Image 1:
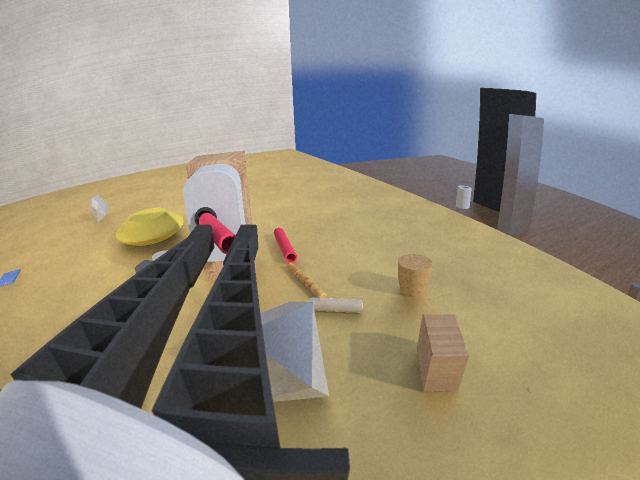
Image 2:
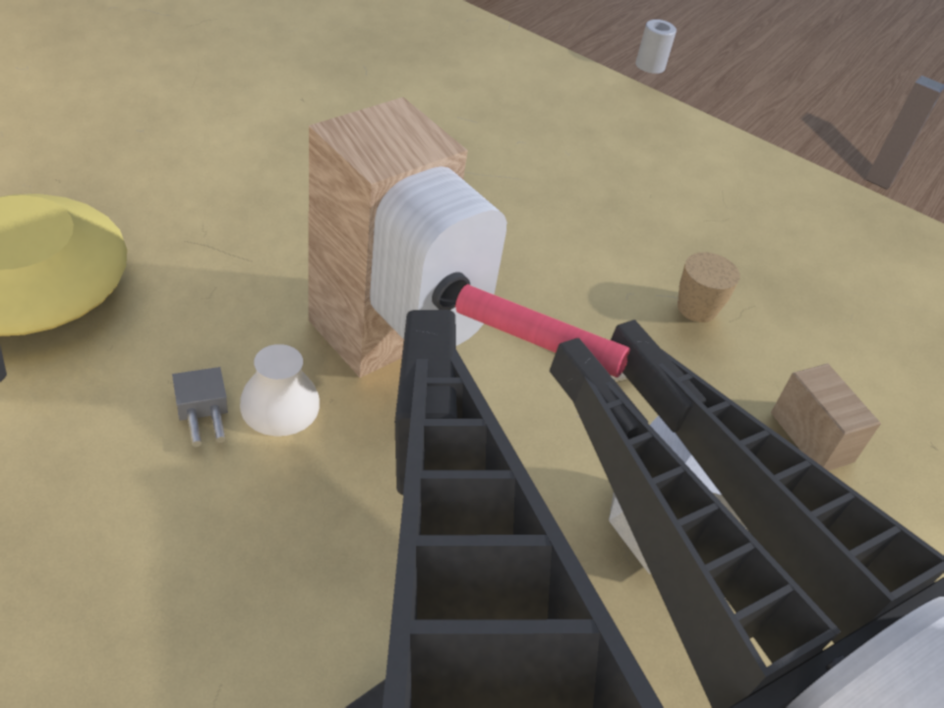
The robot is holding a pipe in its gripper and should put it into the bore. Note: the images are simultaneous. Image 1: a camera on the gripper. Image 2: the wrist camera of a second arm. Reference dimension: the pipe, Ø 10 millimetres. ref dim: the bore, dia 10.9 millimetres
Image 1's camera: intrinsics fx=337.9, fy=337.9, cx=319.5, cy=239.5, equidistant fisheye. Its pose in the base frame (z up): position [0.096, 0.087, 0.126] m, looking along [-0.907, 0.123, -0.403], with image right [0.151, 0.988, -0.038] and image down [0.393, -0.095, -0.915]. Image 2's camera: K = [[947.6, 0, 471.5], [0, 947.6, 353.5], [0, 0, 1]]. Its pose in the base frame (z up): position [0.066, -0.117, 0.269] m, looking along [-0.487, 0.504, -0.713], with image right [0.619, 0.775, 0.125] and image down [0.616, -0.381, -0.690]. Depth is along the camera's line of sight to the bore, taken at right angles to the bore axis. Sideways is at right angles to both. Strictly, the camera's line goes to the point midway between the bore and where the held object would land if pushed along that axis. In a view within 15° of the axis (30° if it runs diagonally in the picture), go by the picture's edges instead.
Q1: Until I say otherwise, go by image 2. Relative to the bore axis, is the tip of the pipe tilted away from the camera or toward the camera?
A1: Toward
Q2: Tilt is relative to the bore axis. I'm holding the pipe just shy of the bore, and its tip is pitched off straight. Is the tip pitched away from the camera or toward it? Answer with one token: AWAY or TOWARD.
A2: TOWARD
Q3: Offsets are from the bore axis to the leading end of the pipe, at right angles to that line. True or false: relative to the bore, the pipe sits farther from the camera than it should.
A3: True
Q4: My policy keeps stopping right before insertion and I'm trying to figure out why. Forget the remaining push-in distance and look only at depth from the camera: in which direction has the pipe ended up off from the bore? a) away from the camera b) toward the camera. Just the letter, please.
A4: a
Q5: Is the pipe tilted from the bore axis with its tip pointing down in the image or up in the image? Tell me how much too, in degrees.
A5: 20° down
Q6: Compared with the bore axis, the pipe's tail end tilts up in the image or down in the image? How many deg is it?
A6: 20° up
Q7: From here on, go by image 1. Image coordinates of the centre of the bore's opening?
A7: [205, 219]
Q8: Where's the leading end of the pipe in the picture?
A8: [206, 221]
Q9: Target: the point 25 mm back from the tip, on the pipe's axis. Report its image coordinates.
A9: [215, 229]
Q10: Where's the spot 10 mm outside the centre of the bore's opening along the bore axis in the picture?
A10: [202, 224]
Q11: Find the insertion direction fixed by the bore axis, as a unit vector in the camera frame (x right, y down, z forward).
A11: [-0.15, -0.39, 0.91]
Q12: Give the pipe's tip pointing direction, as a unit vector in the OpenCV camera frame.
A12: [-0.49, -0.24, 0.84]
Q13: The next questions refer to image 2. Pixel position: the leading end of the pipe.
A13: [463, 299]
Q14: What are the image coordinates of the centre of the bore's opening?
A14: [453, 294]
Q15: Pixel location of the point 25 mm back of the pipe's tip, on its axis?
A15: [531, 326]
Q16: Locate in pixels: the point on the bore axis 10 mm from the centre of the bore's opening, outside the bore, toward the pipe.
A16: [472, 312]
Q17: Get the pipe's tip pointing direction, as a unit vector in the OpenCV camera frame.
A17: [-0.86, -0.37, 0.35]
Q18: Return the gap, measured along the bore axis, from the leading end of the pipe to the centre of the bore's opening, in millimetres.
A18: 3.4
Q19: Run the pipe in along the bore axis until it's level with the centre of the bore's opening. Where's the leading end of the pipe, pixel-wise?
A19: [457, 293]
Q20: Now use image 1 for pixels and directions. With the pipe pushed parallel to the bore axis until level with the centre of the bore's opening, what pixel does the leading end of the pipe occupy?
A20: [207, 219]
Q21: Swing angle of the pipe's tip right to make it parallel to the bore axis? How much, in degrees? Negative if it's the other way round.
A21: +14
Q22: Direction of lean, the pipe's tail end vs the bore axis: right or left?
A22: Right
